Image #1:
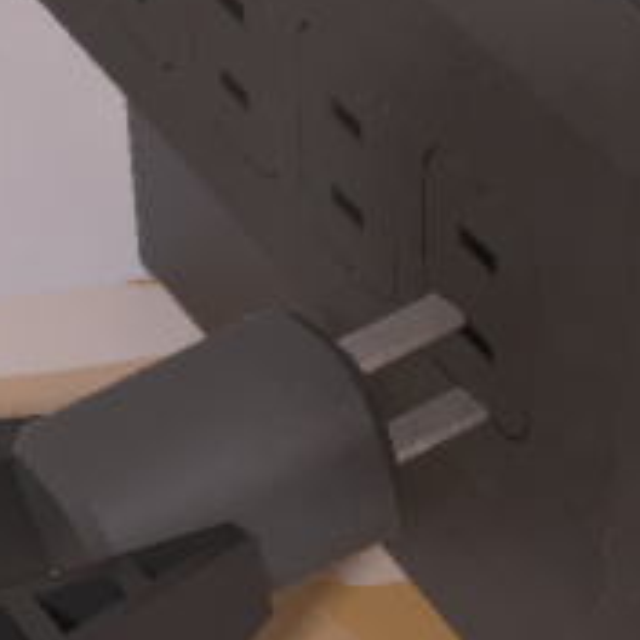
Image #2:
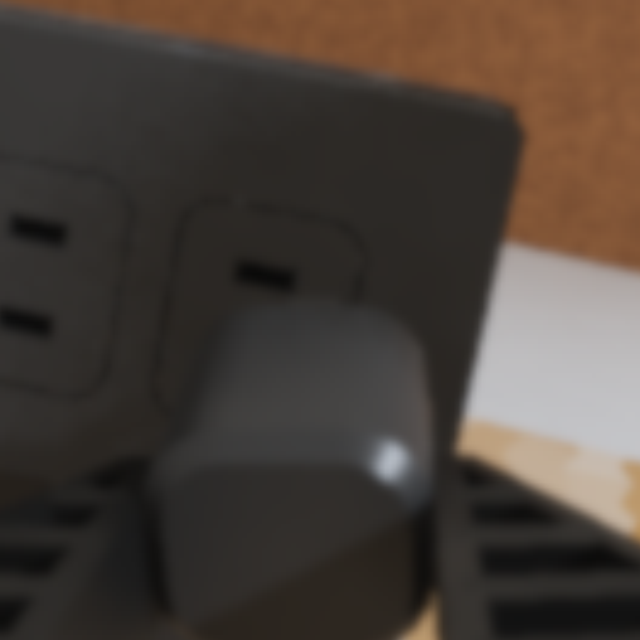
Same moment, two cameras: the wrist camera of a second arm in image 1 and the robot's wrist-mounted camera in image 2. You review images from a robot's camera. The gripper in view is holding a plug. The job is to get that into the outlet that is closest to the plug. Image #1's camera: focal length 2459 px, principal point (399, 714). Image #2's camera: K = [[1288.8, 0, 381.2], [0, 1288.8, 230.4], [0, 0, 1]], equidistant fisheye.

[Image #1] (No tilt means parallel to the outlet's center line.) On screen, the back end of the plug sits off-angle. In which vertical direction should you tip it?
Up
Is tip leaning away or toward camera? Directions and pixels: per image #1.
toward
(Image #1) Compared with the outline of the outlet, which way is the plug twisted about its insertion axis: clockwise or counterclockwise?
It's twisted counterclockwise.
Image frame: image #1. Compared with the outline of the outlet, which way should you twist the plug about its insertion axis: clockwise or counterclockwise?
Twist it clockwise.
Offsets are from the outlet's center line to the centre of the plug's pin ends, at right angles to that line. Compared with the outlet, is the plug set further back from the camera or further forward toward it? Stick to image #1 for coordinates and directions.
Further forward
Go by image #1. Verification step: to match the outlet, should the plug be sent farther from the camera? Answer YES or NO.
YES
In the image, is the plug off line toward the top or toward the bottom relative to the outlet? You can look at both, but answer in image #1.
Toward the bottom
